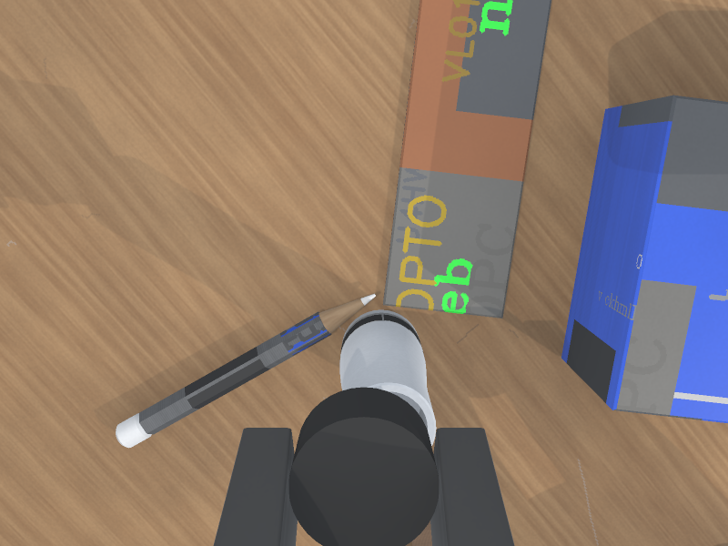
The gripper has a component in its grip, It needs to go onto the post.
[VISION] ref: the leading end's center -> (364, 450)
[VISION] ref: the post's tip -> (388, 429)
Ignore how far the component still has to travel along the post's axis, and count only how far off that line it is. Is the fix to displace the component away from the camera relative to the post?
Yes
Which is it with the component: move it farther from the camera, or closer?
Move it farther from the camera, 1 mm.
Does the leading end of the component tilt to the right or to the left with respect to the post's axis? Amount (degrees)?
0.0°
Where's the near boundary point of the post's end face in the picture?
(386, 385)
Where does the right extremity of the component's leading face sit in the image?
(430, 447)
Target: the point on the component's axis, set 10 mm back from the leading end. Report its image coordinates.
(364, 475)
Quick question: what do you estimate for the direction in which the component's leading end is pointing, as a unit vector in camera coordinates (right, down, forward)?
[0.00, -0.17, 0.99]
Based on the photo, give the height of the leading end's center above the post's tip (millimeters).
12 mm
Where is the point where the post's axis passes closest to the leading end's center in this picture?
(390, 454)
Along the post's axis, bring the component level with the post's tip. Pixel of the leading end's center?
(364, 426)
